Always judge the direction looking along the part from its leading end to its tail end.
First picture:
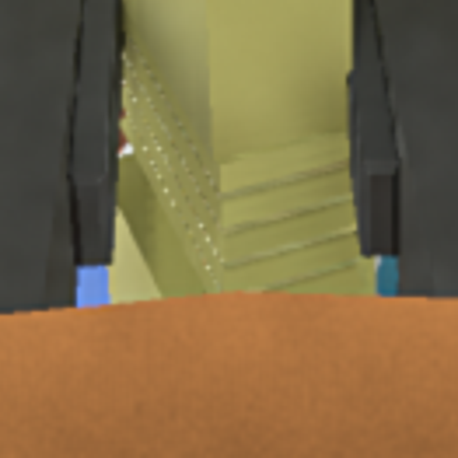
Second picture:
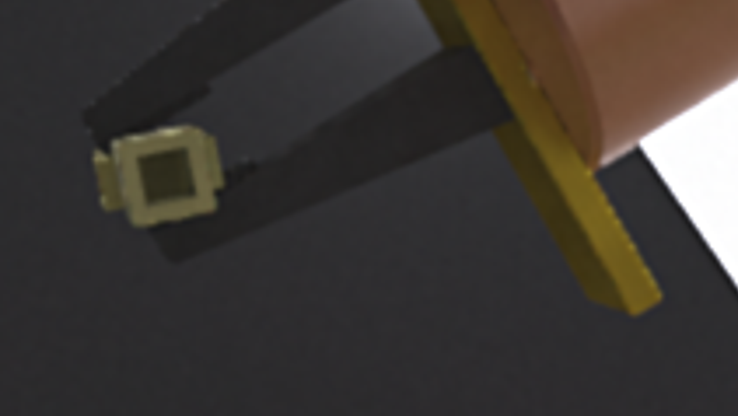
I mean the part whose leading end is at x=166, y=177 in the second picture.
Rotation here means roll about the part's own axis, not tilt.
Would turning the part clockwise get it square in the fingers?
no
